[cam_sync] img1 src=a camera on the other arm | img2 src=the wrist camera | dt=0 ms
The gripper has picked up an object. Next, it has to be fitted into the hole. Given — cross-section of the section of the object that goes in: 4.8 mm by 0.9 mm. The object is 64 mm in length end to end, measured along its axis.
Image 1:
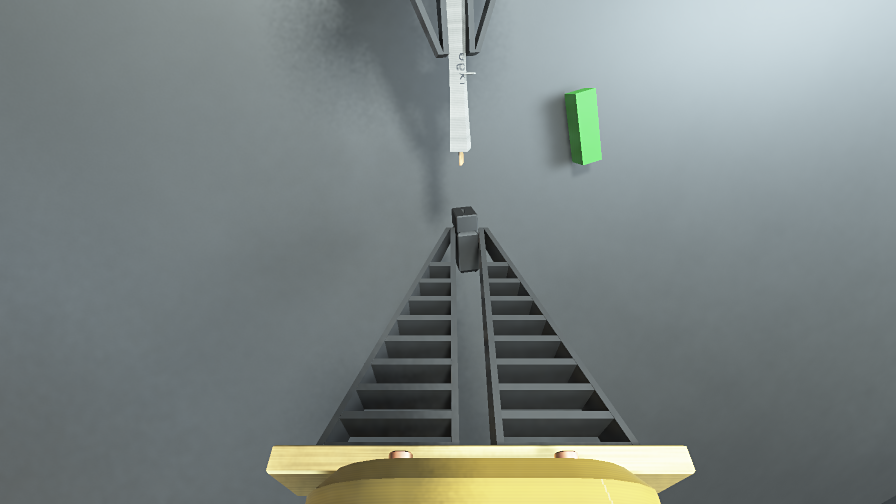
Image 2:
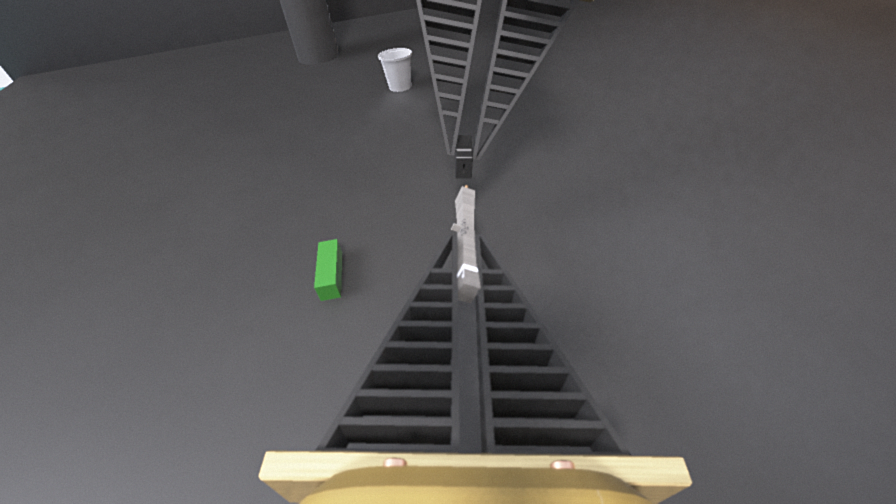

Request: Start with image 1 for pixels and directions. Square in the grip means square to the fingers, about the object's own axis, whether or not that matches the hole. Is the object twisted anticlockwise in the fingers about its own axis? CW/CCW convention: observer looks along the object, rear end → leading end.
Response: no
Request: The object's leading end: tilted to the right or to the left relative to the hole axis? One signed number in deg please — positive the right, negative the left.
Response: -0.9
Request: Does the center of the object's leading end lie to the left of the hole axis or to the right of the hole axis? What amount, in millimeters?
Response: 0 mm
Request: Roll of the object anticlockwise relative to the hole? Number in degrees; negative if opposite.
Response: -20.5
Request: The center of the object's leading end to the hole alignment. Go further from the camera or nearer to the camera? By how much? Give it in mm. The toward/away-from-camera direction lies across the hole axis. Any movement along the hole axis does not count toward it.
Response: 0 mm
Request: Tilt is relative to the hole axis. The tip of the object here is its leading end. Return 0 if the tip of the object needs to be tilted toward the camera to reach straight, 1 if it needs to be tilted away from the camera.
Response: 0
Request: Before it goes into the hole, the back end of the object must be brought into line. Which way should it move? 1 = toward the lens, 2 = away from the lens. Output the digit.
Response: 2
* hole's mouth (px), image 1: (464, 211)
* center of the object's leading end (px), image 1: (461, 164)
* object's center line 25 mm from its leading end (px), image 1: (458, 90)
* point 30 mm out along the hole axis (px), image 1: (459, 129)
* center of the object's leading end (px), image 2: (464, 189)
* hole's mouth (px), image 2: (463, 168)
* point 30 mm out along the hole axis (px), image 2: (465, 205)
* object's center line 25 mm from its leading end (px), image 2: (465, 222)
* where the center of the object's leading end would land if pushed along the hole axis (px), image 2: (464, 168)
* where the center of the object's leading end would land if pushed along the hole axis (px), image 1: (463, 211)
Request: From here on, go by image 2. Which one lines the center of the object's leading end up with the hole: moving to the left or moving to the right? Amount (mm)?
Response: 0 mm
